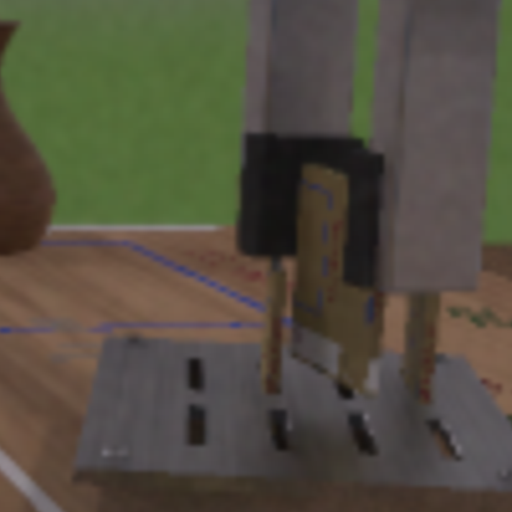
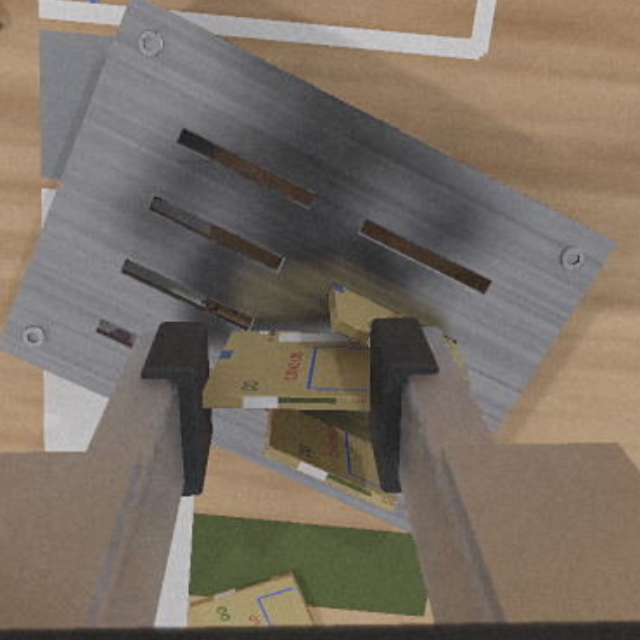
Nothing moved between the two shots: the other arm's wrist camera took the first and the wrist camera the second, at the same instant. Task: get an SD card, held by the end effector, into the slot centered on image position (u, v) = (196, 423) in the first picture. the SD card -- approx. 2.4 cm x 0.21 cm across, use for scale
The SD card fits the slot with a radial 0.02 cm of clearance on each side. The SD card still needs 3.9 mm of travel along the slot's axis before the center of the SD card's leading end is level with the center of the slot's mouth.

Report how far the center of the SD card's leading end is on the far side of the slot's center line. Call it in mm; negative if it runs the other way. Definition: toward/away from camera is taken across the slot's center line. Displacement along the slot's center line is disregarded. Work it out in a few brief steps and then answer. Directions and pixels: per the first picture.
Leading end at [331, 375], slot at [196, 423]
Gap along the axis ≈ 3.9 mm
Pushed straight in, it lands at [329, 399]
Its miss has a component of 33.2 px further from the camera
Scale that way ≈ 1.52 px/mm
Offset = 33.2 / 1.52 = 21.8 mm
So: +21.8
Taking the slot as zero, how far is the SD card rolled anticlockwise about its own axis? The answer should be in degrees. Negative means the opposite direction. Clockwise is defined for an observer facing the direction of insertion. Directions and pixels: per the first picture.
+27
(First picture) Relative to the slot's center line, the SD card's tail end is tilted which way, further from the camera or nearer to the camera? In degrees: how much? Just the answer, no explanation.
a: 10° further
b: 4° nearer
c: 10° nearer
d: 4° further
b
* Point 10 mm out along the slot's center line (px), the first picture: [200, 357]
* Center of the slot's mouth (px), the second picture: [246, 168]
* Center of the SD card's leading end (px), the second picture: [300, 336]
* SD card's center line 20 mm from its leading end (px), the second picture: [291, 374]
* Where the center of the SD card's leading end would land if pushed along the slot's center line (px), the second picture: [300, 329]
